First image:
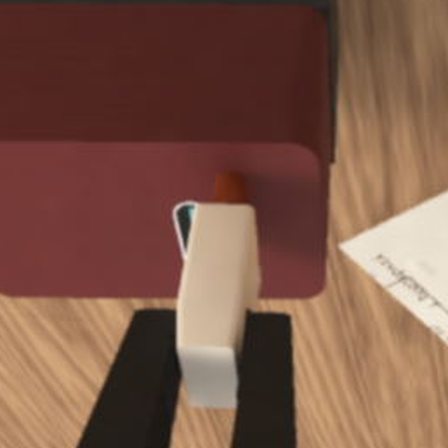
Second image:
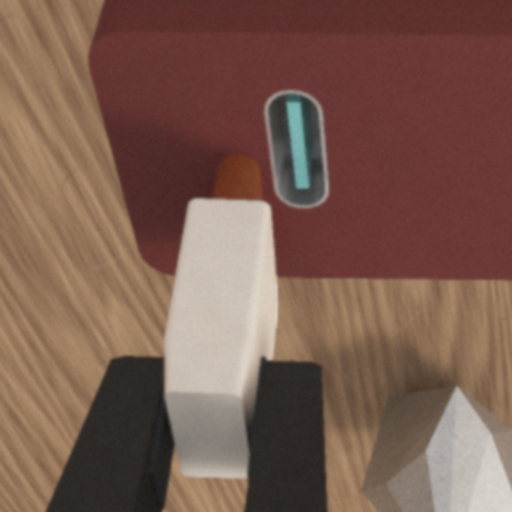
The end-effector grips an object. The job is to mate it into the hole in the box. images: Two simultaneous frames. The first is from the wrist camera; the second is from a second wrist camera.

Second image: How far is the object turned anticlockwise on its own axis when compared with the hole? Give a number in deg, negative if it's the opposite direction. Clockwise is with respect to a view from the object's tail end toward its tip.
-2
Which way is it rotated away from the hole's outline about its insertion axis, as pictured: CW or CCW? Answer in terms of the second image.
CW
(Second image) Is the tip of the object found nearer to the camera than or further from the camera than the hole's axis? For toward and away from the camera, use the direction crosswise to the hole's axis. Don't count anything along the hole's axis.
Further
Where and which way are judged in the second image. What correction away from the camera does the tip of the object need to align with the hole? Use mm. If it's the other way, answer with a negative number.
-9.2
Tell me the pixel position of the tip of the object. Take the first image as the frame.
(234, 206)
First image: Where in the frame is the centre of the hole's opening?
(198, 239)
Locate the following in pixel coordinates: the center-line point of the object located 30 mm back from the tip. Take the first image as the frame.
(213, 360)
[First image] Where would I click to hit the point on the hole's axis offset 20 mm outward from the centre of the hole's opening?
(182, 335)
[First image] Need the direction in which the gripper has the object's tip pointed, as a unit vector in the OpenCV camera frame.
[0.01, -0.80, 0.61]
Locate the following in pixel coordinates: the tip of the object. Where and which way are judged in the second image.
(243, 203)
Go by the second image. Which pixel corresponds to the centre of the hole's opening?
(297, 151)
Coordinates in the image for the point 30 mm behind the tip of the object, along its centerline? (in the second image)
(213, 412)
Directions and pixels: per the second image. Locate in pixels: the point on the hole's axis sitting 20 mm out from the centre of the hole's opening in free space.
(282, 285)
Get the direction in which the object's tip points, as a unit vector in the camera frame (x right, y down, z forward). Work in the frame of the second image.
[0.01, -0.80, 0.61]
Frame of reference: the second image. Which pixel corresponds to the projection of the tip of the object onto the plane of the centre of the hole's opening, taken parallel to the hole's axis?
(243, 202)
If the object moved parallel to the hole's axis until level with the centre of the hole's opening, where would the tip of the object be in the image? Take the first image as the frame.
(234, 205)
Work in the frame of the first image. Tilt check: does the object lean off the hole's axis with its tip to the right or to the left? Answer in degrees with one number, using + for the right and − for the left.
0
